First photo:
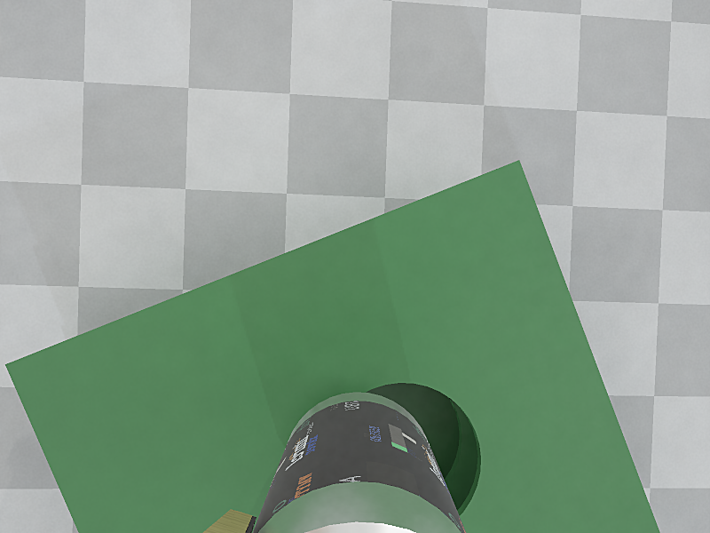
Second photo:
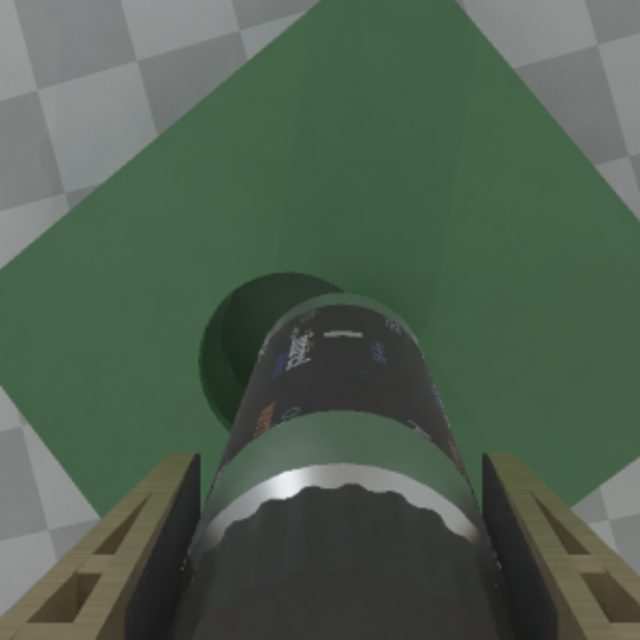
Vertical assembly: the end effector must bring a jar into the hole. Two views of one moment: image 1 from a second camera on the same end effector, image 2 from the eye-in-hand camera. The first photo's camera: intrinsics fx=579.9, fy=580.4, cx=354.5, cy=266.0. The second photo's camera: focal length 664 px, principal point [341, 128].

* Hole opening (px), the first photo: [401, 463]
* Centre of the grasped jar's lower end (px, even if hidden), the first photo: [357, 463]
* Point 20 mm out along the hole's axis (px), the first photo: [417, 498]
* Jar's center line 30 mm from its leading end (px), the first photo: [358, 520]
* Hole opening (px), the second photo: [289, 365]
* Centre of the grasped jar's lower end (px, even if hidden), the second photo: [341, 374]
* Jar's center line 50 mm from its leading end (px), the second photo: [341, 520]
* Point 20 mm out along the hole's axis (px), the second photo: [271, 404]
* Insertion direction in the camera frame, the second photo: [0.09, 0.00, 1.00]
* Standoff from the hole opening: 6.2 mm
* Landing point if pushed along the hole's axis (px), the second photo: [343, 363]
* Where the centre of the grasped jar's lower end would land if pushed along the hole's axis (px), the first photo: [355, 454]
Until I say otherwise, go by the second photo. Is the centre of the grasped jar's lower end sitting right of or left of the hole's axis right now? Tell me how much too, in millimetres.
Right, 10.7 mm
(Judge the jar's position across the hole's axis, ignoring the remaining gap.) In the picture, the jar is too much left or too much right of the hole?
Too much right
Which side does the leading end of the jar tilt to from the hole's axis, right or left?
Left
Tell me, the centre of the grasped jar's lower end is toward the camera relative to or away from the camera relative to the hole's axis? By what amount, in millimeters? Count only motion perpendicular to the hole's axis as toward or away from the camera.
Toward, 4.6 mm
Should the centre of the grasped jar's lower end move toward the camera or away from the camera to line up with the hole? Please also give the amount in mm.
Away, 4.6 mm
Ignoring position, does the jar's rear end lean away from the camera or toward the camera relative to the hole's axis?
Toward
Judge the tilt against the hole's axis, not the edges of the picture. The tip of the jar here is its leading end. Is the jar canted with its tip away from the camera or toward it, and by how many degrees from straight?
Tip away from the camera, 2°
